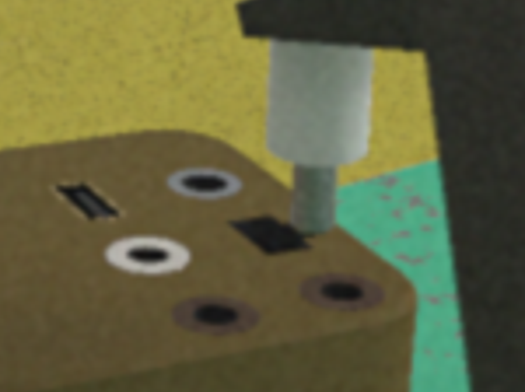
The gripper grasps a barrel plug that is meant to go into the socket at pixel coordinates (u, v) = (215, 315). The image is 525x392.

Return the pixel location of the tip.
[312, 228]

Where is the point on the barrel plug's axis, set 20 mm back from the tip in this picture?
[320, 77]

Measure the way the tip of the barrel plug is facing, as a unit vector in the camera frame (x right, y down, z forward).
[-0.05, 0.95, 0.31]

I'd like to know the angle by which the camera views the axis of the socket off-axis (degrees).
64°

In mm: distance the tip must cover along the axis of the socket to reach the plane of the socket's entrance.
12.4 mm

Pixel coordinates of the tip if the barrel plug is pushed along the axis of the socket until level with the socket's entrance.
[305, 319]

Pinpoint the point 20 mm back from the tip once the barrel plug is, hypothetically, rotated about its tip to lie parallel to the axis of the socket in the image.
[323, 75]

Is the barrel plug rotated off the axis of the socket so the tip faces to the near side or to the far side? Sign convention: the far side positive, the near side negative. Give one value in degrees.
2

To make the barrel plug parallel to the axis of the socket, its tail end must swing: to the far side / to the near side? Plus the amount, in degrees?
far side, 2°

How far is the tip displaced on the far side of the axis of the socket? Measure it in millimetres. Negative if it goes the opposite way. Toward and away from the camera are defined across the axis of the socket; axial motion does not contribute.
0.3

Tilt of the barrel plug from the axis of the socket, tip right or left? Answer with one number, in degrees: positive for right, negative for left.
1
